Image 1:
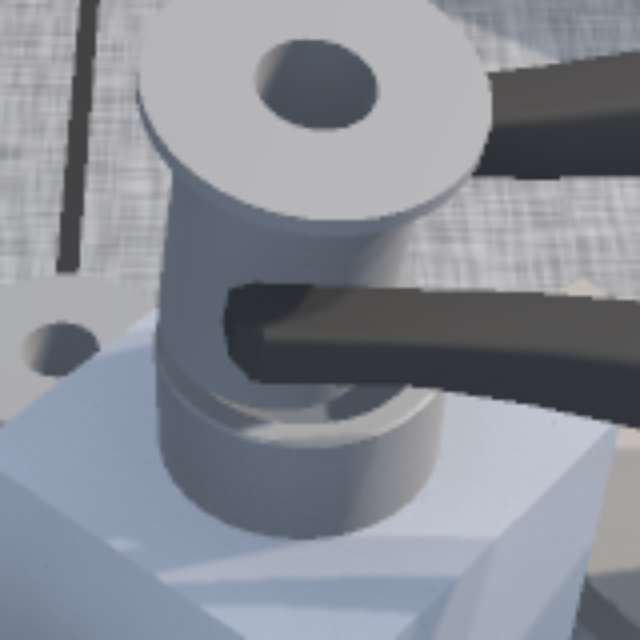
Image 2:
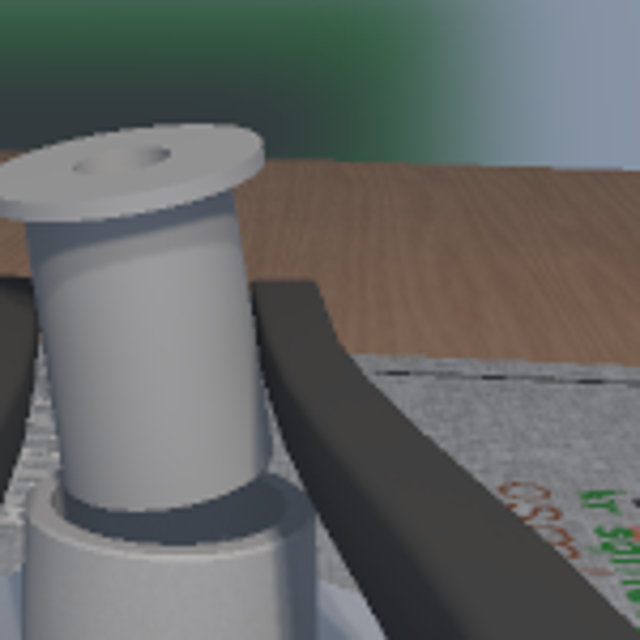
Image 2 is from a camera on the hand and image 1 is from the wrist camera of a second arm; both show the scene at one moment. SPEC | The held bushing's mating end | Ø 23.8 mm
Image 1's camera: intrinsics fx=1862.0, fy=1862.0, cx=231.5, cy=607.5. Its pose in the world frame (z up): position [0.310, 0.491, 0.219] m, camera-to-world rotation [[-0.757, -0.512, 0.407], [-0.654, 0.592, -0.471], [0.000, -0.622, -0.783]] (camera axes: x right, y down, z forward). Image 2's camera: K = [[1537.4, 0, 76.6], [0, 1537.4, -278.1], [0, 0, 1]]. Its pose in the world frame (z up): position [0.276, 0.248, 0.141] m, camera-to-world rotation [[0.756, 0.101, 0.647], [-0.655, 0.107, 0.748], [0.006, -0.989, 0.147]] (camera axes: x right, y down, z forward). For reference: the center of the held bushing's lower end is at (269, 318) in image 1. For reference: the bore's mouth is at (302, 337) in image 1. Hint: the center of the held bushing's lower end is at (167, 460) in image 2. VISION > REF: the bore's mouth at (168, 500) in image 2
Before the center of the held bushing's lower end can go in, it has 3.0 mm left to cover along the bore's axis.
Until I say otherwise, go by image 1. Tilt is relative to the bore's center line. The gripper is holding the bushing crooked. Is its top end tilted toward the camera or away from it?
toward
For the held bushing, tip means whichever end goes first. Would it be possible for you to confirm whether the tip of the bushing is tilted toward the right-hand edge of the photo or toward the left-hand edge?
It is tilted toward the left-hand edge.
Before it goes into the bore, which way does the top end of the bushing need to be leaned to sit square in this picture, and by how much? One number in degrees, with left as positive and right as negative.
7°
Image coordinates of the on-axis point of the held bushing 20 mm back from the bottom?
(296, 186)
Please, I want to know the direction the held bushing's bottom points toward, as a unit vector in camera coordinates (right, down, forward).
[-0.11, 0.50, 0.86]
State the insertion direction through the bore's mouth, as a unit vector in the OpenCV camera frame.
[0.00, 0.62, 0.78]
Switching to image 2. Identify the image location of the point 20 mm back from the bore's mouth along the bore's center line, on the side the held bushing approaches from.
(168, 308)
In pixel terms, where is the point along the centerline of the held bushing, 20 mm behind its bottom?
(139, 279)
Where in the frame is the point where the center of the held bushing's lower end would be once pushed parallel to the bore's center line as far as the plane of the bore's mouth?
(167, 488)
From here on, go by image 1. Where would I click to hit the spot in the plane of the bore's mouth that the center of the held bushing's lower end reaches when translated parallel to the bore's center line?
(269, 339)
